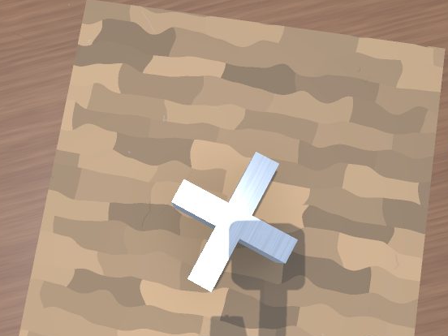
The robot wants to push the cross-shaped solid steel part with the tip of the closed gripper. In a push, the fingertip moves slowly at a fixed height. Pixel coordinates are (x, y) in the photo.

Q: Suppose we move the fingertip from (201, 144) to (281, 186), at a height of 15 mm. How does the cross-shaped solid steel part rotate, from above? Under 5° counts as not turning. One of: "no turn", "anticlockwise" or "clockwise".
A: clockwise
